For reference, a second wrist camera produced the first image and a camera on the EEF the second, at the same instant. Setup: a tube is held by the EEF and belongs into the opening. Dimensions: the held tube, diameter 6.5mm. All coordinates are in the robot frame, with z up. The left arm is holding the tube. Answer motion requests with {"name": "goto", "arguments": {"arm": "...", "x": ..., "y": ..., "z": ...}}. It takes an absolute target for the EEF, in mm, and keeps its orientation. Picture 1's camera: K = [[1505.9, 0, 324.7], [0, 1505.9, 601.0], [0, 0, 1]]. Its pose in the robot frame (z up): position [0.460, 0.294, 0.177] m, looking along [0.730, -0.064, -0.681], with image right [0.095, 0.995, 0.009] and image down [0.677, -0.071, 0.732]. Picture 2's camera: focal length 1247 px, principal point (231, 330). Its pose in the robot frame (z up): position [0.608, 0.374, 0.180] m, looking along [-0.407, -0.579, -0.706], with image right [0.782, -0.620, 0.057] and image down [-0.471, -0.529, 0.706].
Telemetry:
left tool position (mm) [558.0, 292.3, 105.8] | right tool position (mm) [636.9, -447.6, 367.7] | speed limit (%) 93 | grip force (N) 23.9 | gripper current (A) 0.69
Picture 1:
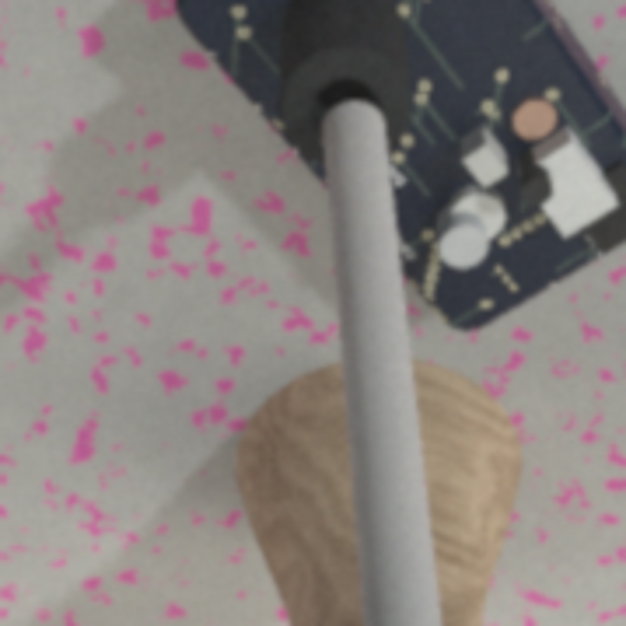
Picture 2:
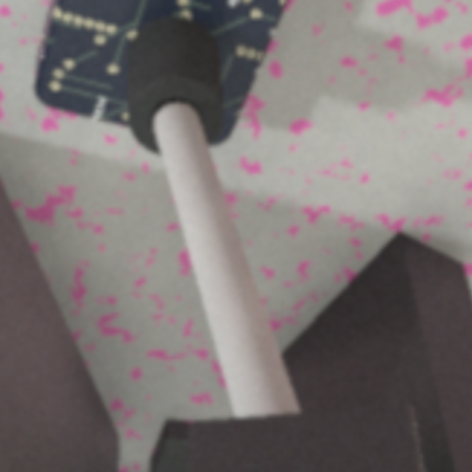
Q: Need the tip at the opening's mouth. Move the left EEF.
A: {"name": "goto", "arguments": {"arm": "left", "x": 557.4, "y": 291.5, "z": 103.5}}
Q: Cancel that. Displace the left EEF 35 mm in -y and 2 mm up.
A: {"name": "goto", "arguments": {"arm": "left", "x": 558.0, "y": 257.3, "z": 107.8}}
